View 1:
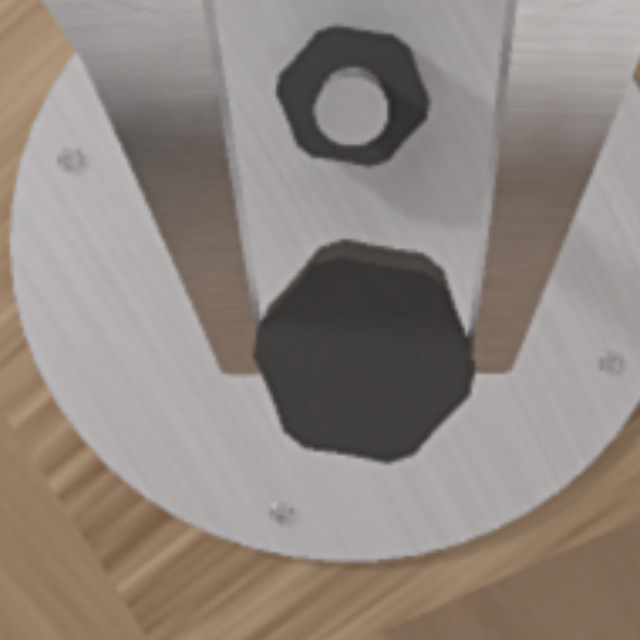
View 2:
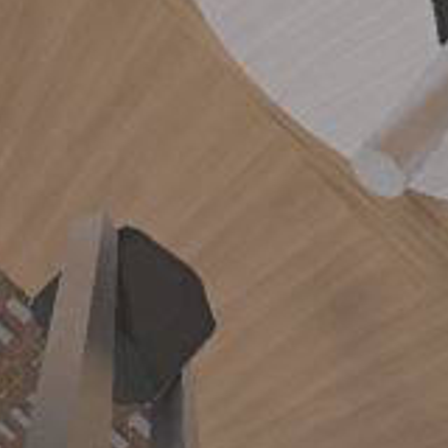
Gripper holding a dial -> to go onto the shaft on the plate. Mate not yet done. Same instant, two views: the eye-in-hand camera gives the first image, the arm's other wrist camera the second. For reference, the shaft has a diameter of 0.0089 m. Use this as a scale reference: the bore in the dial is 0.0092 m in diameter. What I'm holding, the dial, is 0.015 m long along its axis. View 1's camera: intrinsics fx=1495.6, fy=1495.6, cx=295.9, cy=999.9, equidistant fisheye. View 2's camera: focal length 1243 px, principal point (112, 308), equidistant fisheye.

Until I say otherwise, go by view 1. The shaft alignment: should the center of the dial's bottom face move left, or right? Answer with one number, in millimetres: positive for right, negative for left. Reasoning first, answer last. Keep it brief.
Leading end at (367, 334), shaft at (351, 111)
Gap along the axis ≈ 27.2 mm
Pushed straight on, it lands at (366, 291)
Its miss has a component of 17.2 px right
Scale that way ≈ 8.07 px/mm
Offset = 17.2 / 8.07 = 2.1 mm
Answer: -2.1
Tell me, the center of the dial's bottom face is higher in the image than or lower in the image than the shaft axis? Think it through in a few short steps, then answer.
Leading end at (367, 334), shaft at (351, 111)
Gap along the axis ≈ 27.2 mm
Pushed straight on, it lands at (366, 291)
Its miss has a component of 180.0 px toward the bottom of the picture
Scale that way ≈ 7.63 px/mm
Offset = 180.0 / 7.63 = 23.6 mm
Answer: Lower
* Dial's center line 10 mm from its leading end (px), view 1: (365, 352)
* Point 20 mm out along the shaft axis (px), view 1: (350, 121)
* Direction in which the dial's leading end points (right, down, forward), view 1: [0.06, -0.60, 0.80]
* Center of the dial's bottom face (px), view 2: (154, 283)
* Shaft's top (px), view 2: (378, 173)
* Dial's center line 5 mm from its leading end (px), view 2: (134, 305)
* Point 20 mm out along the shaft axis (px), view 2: (303, 265)
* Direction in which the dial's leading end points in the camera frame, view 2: [0.61, -0.66, 0.44]
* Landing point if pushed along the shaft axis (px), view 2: (258, 167)
